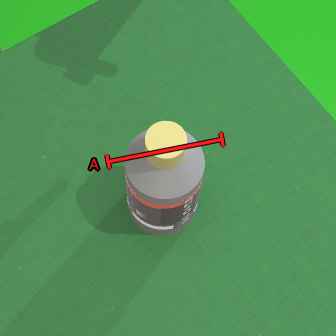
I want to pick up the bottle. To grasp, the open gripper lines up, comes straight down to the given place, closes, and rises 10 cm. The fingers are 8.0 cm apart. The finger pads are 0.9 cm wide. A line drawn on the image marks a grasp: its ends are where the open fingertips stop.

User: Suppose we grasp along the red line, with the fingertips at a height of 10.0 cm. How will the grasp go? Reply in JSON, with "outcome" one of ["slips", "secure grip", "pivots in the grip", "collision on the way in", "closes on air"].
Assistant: {"outcome": "secure grip"}
